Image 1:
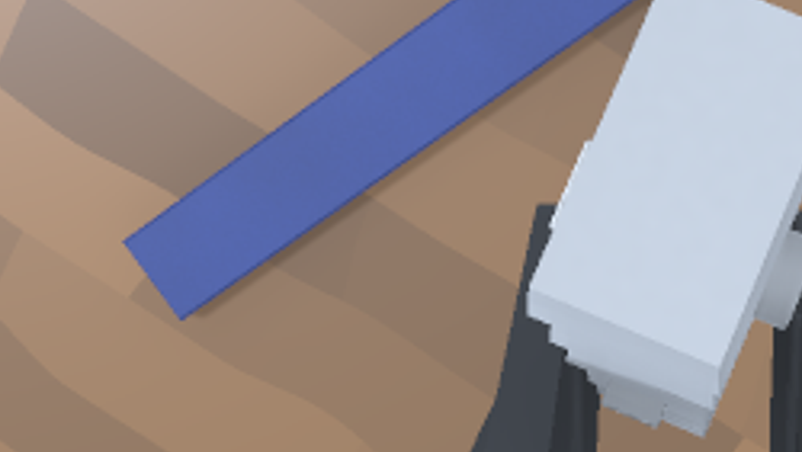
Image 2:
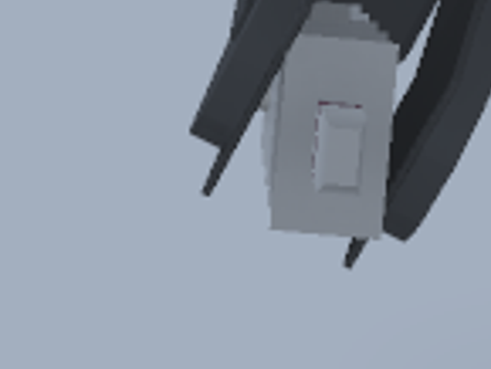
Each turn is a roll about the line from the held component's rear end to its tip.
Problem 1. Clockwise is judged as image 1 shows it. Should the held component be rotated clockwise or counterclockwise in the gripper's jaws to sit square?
Counterclockwise
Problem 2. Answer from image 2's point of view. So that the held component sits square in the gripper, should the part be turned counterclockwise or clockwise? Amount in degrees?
Clockwise, 21 degrees
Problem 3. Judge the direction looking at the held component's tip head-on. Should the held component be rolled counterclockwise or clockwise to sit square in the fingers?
Clockwise
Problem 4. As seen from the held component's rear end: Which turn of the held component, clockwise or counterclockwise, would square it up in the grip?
Counterclockwise
